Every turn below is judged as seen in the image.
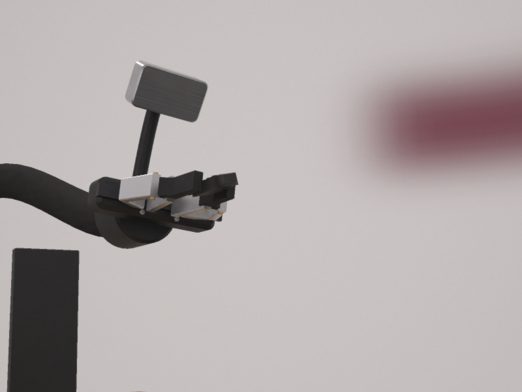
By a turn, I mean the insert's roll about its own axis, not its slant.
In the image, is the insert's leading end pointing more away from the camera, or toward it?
Toward
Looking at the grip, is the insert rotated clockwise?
No
